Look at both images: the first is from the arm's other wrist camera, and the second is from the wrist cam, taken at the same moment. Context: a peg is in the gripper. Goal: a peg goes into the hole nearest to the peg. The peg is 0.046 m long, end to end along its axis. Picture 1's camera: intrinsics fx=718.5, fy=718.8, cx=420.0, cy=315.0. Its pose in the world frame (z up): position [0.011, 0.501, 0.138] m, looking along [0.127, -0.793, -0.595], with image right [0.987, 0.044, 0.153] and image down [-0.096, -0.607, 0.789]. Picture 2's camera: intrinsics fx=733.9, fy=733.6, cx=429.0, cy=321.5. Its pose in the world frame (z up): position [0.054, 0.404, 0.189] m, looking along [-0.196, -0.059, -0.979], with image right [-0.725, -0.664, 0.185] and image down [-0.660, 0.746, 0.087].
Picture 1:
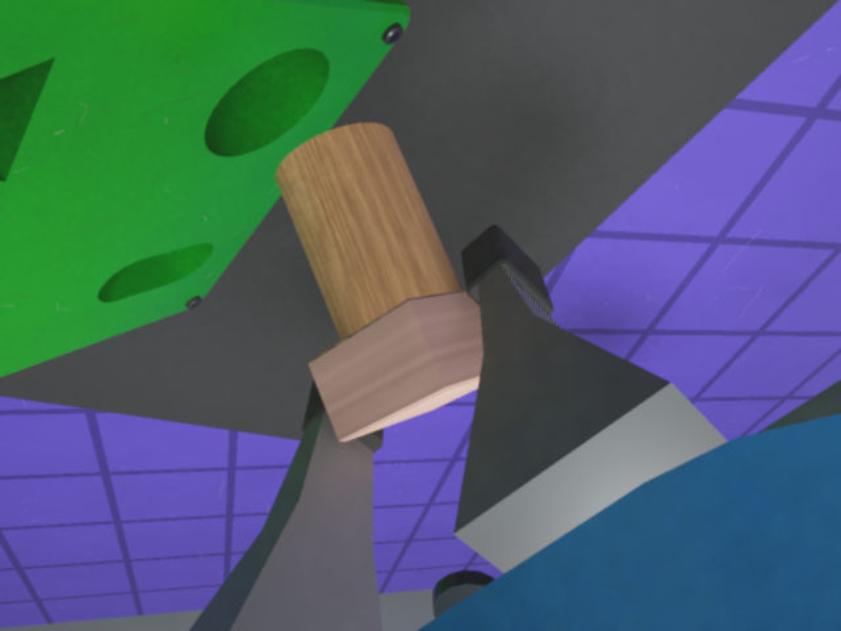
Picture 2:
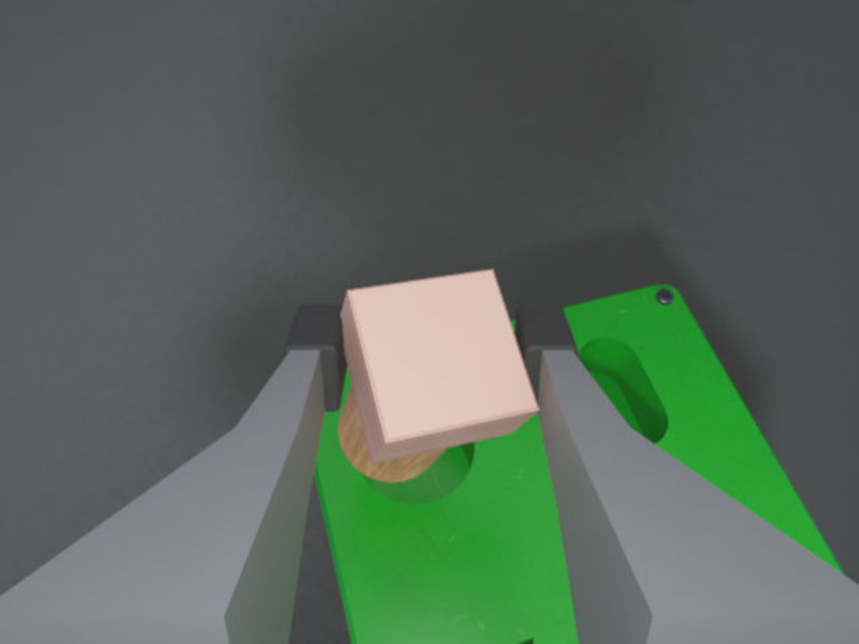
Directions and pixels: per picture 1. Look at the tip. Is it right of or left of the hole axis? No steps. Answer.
right
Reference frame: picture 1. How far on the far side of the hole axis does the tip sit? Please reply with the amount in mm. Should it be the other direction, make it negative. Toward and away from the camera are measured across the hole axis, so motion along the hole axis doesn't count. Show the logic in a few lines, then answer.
Picture 1: tip at (335, 159), hole at (269, 105)
Picture 2: tip at (391, 429), hole at (415, 446)
Let g be the gap along the axis, d the offset away from picture 1's camera, and s the offset to the right in picture 1
s ≈ 3.4 mm
In picture 1 it looks 13.8 mm out along the axis: 0.9 g + 0.44 d - 0.01 s = 13.8
In picture 2 it looks 3.6 mm out along the axis: 0.39 g + 0.87 d + 0.3 s = 3.6
Solving: g = 17.8 mm, d = -5.0 mm
Final answer: -5.0
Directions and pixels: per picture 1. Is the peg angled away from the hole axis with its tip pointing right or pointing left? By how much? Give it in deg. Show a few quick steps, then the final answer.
Tip at (335, 159)
30 mm back along its center line: (400, 312)
If it were straight, that would be at (440, 291)
The difference has a component of 43.9 px left
At about 5.87 px/mm, that's 43.9 / 5.87 = 7.5 mm
Its back end leans asin(7.5 / 30) = 14° that way, so its tip points right
Final answer: right, 14°
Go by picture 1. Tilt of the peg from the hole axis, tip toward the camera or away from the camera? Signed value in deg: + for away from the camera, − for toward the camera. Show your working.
If it were straight, the peg would be seen about 70° from end-on
It's seen about 66° from end-on
Its back end leans 70 - 66 = 4° toward the camera, so its tip points away from the camera
Final answer: 4
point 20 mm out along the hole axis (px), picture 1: (333, 187)
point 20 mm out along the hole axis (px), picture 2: (414, 408)
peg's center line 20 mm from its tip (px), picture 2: (410, 400)
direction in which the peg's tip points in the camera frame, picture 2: [-0.22, 0.40, 0.89]
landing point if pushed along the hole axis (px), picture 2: (393, 462)
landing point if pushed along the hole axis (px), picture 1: (275, 83)
